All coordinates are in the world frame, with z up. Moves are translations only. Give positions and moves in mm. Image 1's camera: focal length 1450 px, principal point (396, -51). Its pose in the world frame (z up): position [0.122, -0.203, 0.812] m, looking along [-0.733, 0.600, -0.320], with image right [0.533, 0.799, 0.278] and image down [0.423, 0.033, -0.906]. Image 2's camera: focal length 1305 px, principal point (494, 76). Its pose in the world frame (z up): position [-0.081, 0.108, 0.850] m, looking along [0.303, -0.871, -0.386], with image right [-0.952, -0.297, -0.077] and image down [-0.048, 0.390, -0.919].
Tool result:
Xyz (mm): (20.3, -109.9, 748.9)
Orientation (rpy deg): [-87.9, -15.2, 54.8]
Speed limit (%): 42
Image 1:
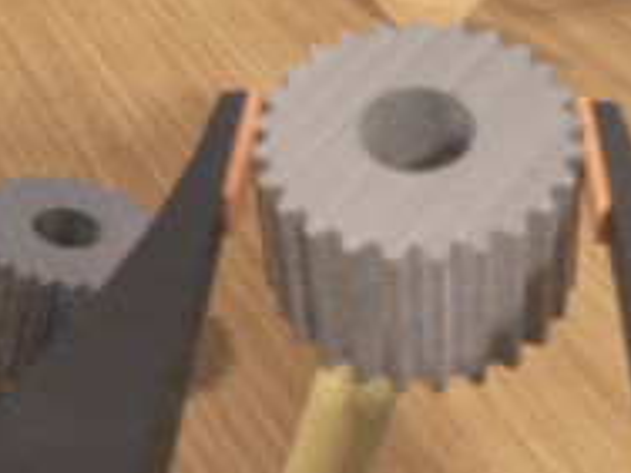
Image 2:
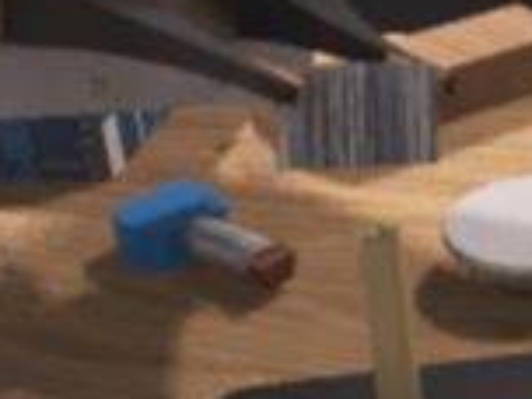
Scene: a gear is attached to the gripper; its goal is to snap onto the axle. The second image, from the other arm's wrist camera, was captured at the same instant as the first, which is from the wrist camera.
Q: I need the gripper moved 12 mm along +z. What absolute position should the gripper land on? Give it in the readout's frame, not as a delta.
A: (20.3, -109.9, 760.9)
